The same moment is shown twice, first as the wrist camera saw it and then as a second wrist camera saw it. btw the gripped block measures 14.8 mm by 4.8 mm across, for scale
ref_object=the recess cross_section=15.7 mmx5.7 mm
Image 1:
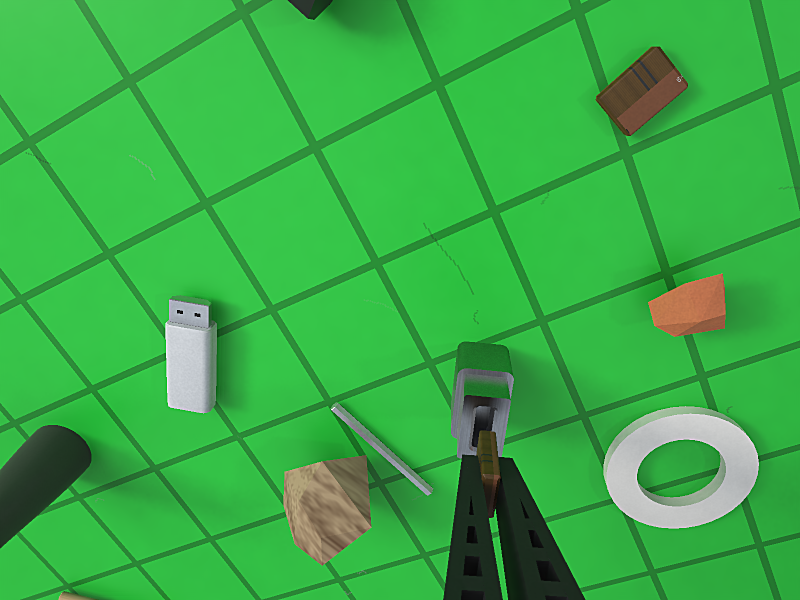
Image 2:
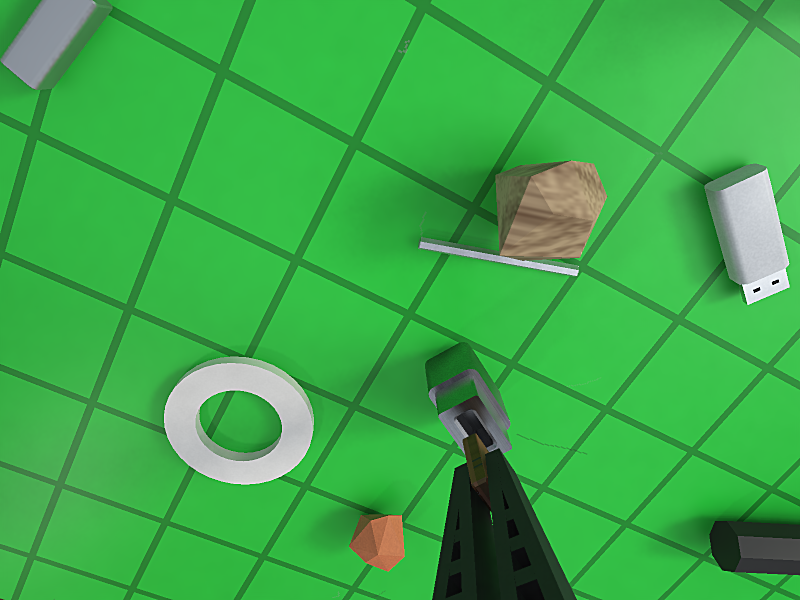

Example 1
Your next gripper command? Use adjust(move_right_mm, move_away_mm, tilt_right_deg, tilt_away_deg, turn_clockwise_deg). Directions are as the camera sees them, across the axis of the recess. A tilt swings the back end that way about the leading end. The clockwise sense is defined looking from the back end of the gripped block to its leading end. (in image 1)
adjust(-0.1, -0.2, 0, 0, 0)
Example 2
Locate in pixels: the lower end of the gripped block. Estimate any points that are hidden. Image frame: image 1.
(484, 449)
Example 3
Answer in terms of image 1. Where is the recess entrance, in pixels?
(483, 429)
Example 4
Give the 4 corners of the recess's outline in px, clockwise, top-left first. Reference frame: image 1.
(476, 407), (495, 409), (489, 450), (471, 448)
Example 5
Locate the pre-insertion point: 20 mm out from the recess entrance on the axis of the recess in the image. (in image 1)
(486, 473)
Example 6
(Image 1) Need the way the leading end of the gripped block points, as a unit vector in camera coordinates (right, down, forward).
[0.09, -0.40, 0.91]
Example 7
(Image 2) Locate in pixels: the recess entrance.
(475, 432)
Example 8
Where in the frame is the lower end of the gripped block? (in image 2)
(480, 451)
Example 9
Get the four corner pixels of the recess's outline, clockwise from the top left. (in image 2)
(455, 418), (471, 410), (495, 445), (479, 453)
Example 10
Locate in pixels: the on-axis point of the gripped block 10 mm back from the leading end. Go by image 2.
(485, 474)
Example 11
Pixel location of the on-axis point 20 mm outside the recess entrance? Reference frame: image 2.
(486, 476)
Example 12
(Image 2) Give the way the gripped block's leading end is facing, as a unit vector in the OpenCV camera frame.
[-0.03, -0.40, 0.91]
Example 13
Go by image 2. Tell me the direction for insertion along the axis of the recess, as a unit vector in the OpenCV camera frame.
[-0.03, -0.40, 0.92]
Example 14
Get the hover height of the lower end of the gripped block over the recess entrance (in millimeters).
9 mm
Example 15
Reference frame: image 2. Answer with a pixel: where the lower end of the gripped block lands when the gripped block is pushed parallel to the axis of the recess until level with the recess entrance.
(475, 432)
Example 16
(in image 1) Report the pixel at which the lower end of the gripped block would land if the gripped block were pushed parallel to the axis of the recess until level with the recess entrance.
(483, 430)
